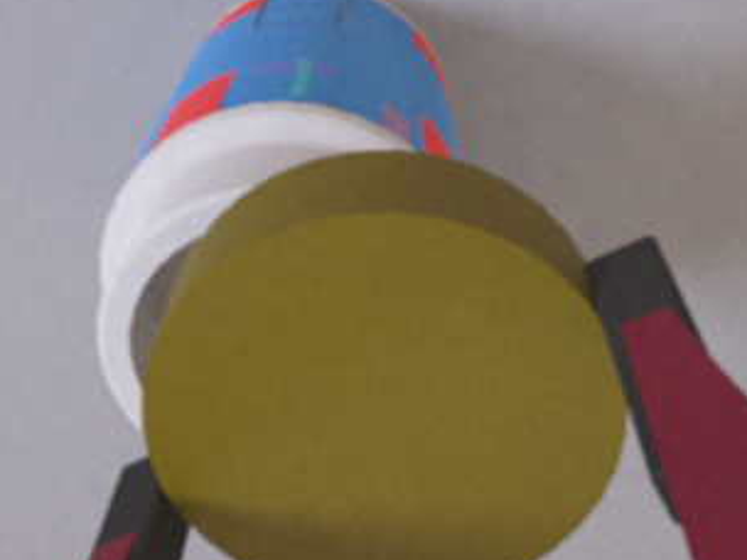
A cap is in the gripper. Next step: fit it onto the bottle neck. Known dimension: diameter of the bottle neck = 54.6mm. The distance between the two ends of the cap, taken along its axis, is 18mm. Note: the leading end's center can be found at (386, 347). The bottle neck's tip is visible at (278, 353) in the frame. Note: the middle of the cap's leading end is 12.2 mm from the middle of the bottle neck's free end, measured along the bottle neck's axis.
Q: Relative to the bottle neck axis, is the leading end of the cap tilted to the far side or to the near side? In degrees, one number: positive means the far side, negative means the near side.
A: -1
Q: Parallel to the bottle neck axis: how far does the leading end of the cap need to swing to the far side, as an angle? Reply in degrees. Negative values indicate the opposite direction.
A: 1
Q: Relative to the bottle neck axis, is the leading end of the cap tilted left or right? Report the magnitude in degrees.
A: Right, 1°
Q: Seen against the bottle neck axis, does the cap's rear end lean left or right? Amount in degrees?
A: Left, 1°
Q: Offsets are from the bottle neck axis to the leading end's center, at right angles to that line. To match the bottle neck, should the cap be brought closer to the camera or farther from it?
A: Farther
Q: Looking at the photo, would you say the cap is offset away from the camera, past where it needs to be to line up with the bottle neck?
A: No
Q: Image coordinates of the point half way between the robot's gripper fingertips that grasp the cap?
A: (382, 377)
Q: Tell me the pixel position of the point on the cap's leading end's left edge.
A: (171, 328)
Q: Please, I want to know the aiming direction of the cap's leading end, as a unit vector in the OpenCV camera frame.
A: [0.00, -0.47, 0.88]
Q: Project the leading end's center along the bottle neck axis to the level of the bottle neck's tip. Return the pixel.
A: (386, 301)
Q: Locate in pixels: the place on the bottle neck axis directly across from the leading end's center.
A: (270, 401)
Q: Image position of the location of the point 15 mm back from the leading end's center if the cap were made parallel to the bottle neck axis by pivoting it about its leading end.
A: (387, 414)
